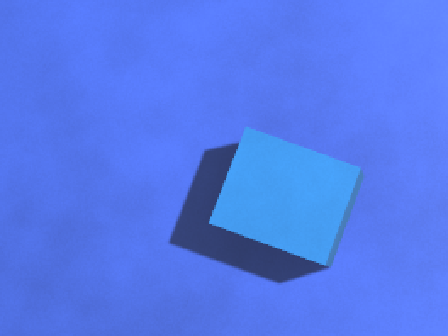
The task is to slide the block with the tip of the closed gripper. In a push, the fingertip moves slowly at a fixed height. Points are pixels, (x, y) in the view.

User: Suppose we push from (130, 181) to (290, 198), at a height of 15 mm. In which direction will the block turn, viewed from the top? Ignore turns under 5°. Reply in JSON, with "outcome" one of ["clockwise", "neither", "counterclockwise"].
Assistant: {"outcome": "neither"}
